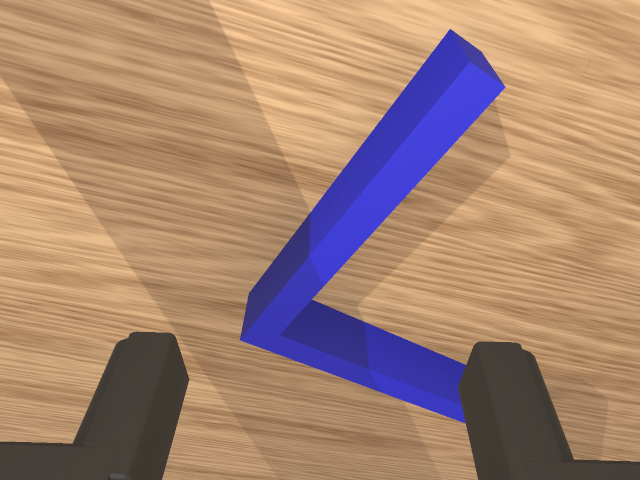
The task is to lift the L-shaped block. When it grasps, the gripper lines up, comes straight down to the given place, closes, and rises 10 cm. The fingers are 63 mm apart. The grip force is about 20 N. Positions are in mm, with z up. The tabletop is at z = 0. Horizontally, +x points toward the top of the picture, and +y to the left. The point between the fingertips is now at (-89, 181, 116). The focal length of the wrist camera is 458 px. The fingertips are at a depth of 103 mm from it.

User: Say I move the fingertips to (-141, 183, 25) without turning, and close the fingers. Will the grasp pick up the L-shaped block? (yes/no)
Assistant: yes

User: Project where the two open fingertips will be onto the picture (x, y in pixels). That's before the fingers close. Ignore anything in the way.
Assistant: (251, 253) and (391, 256)

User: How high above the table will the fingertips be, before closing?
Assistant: 25 mm

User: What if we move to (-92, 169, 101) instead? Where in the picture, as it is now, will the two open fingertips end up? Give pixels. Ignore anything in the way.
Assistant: (247, 313) and (496, 320)

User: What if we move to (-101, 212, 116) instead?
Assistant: (67, 384) and (325, 391)

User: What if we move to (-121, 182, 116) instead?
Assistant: (204, 427) and (437, 434)

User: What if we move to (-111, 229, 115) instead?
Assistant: (16, 399) and (257, 407)

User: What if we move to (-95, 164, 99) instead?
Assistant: (267, 316) and (509, 323)

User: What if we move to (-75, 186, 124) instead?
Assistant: (133, 348) and (462, 357)
